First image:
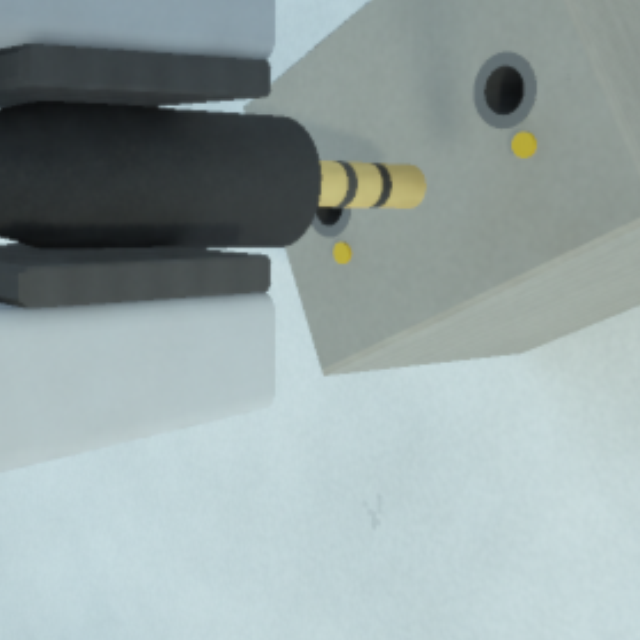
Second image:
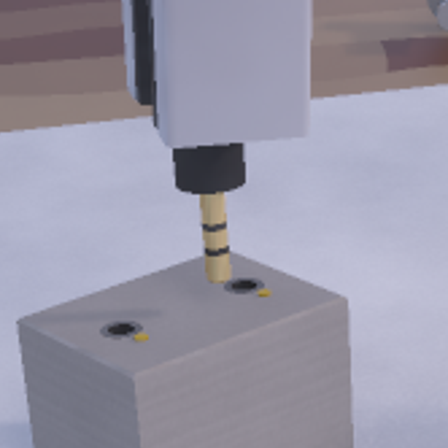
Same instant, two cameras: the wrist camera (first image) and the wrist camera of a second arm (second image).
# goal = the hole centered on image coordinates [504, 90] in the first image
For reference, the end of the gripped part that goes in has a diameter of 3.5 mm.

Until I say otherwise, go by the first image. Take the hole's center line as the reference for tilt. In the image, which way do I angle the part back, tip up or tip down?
Tip up
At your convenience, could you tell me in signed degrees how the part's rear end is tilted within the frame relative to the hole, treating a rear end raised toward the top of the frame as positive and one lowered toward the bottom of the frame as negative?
+1.7°
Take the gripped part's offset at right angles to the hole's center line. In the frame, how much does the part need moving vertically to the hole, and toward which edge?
8 mm, toward the top edge
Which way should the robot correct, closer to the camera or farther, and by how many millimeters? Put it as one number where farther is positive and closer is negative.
-5 mm
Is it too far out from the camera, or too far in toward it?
Too far out from the camera, 5 mm.
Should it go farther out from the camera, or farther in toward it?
Farther in toward the camera, 5 mm.
